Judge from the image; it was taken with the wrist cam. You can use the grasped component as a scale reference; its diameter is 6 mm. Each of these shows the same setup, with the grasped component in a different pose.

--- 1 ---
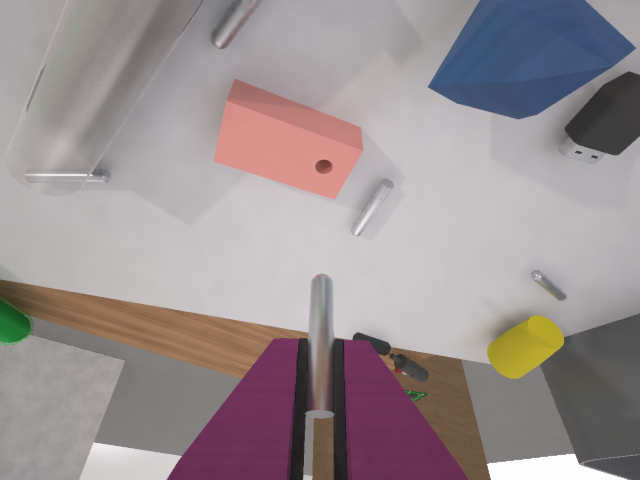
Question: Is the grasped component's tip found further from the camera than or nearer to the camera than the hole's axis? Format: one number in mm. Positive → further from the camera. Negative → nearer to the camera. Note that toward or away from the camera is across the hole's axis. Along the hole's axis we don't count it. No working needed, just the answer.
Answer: -2.1
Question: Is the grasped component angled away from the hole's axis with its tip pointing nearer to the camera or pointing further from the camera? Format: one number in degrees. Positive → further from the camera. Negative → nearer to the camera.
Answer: 0
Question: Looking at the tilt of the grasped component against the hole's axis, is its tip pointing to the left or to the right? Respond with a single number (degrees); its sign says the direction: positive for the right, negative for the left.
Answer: 0
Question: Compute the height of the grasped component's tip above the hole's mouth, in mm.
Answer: 50.0

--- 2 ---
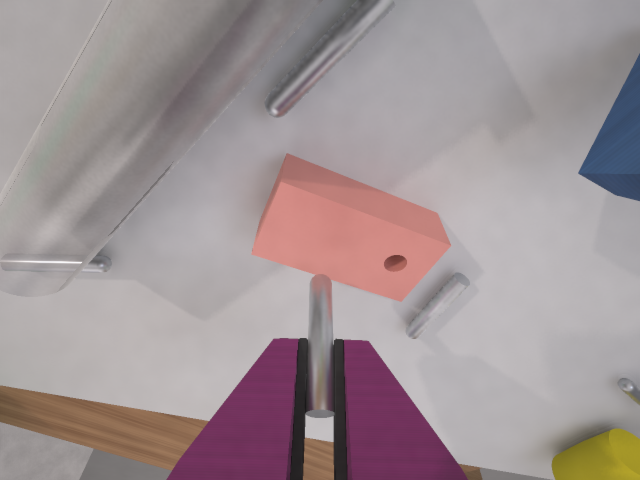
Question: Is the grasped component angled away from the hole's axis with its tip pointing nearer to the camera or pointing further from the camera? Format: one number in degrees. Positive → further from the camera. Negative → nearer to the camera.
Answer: -9
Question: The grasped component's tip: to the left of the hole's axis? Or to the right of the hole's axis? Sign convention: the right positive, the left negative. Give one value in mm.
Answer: -20.6
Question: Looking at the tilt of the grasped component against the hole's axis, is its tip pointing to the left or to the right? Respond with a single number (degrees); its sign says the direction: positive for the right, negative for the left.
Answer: 1
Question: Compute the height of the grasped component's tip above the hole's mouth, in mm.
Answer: 5.3

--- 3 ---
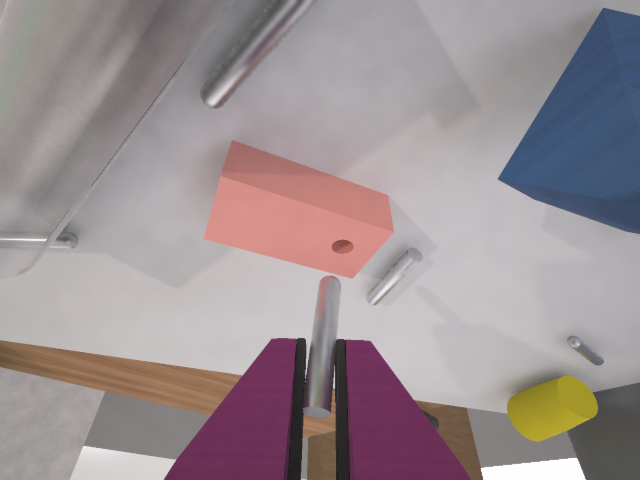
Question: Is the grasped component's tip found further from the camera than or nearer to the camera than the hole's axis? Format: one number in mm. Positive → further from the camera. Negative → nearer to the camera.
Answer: -0.6
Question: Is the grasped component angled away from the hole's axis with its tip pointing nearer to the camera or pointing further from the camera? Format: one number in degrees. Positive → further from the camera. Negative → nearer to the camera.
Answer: 3
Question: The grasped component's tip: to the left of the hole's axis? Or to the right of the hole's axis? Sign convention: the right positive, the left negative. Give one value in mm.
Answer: -3.5
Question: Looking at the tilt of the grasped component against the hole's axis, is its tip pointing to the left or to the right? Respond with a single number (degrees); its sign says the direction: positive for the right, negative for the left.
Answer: 5
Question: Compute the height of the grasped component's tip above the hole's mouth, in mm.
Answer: 11.3
